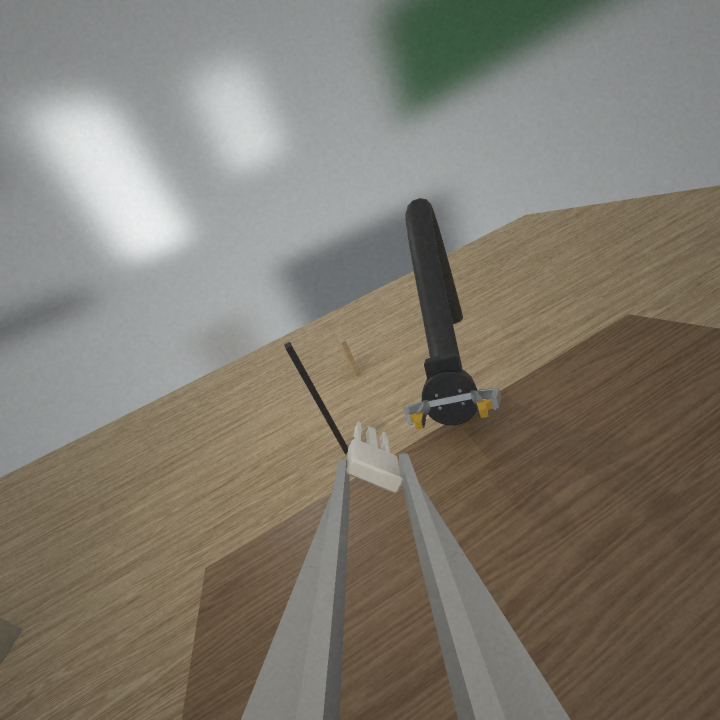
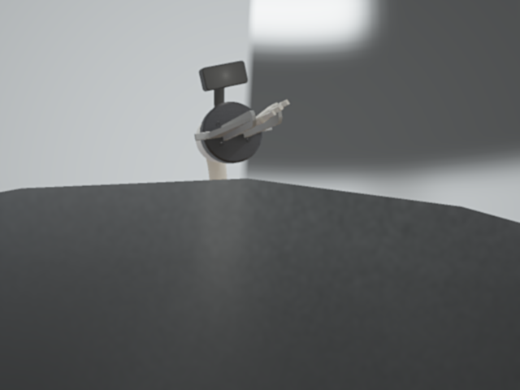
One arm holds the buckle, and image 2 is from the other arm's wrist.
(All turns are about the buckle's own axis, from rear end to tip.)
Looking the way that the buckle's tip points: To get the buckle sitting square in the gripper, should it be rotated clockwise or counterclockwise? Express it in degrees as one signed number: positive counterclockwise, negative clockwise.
28.9

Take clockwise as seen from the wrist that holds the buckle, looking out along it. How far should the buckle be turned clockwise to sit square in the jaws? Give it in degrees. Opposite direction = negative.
-28.9

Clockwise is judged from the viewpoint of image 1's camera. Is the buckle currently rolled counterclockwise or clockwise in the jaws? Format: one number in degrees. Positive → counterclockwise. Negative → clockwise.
-28.9

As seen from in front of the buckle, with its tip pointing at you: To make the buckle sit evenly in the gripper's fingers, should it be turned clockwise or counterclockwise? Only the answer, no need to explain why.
Clockwise
